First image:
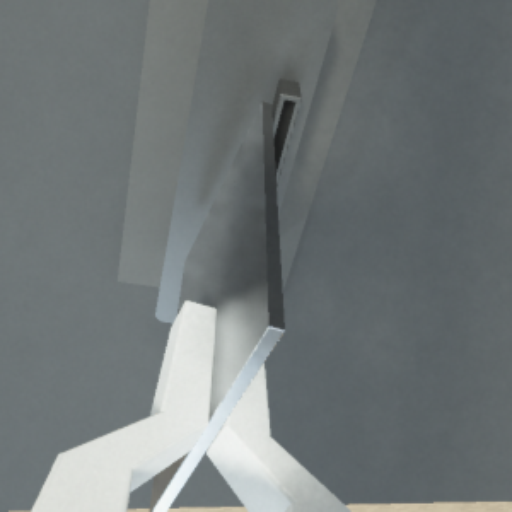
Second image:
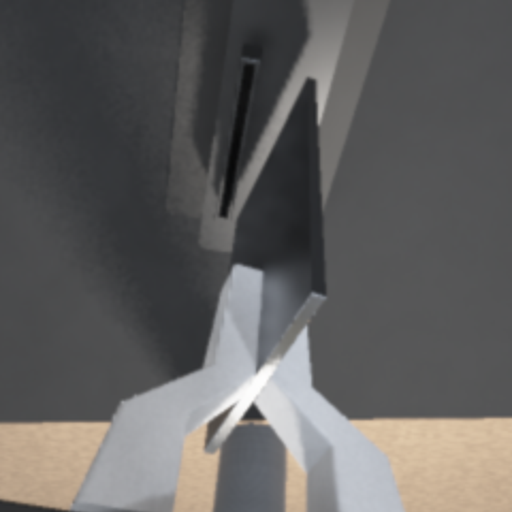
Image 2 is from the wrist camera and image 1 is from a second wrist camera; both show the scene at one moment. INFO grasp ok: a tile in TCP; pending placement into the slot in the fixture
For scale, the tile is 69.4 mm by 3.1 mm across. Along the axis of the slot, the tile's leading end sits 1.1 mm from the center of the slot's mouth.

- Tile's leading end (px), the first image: (224, 189)
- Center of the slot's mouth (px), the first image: (265, 192)
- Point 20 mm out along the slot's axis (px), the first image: (266, 236)
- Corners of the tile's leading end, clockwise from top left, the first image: (262, 100), (271, 104), (192, 264), (184, 261)
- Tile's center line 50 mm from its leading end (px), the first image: (215, 318)
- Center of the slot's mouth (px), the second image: (235, 148)
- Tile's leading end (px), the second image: (272, 155)
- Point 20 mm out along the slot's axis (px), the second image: (228, 188)
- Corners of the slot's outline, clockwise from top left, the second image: (244, 62), (255, 64), (227, 218), (218, 217)
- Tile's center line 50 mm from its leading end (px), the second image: (263, 276)
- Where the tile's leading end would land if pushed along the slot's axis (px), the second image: (272, 153)
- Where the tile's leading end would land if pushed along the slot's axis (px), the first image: (224, 187)

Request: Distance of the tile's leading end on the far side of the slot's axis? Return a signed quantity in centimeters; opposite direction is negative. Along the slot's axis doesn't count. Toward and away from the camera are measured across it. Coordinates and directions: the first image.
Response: -0.2

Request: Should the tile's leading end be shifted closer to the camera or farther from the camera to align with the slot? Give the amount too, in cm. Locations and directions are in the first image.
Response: Farther, 0.2 cm

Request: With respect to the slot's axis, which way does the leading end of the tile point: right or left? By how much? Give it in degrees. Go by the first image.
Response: 0 degrees

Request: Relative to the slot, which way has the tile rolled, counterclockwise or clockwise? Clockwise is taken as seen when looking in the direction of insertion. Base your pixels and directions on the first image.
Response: Clockwise

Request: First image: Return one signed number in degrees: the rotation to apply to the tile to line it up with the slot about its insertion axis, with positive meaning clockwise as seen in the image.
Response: -11

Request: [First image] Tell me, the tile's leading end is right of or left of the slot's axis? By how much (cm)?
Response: Left, 1.3 cm

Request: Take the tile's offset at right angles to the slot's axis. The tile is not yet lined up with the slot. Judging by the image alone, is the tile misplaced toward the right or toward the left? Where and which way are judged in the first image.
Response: Toward the left
